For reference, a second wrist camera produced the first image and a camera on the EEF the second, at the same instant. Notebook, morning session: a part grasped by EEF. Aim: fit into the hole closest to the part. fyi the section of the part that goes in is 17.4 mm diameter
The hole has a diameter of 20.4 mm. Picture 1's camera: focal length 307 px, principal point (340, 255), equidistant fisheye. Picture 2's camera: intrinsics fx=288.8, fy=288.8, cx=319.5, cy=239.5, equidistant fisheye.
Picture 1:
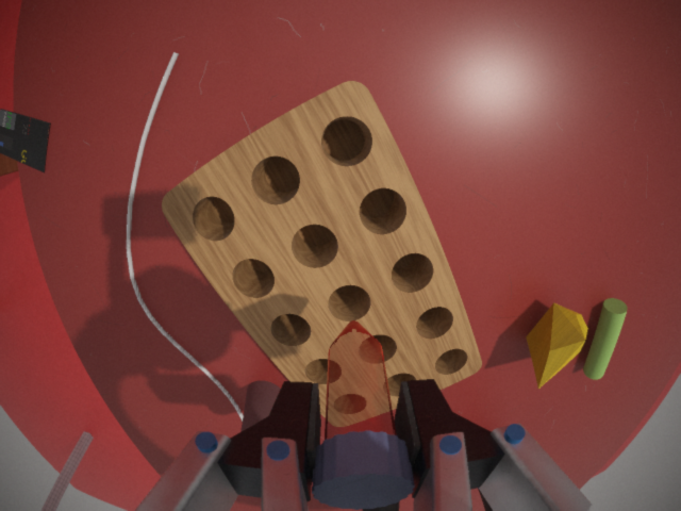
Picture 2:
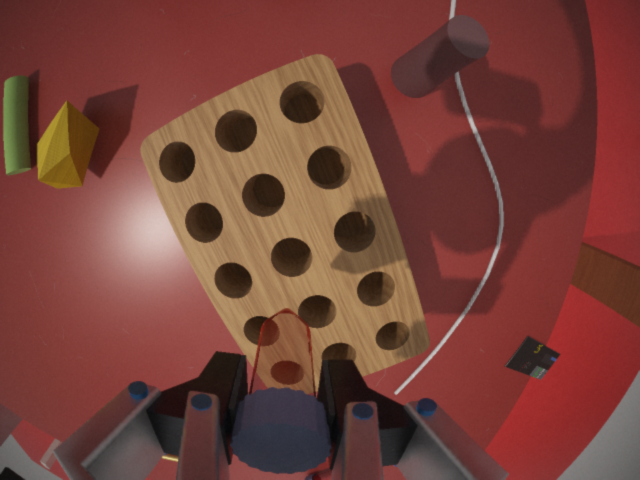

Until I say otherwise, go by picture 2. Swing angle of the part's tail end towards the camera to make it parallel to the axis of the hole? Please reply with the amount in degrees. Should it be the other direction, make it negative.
-1

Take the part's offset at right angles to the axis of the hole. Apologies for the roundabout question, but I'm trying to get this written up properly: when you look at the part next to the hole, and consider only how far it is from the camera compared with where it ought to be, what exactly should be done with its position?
Move it closer to the camera
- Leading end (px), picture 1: (353, 325)
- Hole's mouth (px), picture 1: (349, 303)
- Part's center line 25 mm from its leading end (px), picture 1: (356, 374)
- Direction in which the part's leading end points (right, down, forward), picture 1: [0.00, -0.40, 0.92]
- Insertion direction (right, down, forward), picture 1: [-0.03, -0.38, 0.92]
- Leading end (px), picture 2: (286, 312)
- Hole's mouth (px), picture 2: (291, 257)
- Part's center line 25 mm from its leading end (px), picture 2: (284, 350)
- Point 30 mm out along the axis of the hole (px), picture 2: (287, 283)
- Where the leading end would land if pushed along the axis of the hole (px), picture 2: (291, 279)
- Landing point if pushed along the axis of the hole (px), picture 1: (348, 282)

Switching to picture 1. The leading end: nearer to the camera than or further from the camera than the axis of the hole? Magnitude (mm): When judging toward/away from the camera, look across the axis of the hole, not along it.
11.3 mm nearer

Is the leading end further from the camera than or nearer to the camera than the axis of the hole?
Nearer
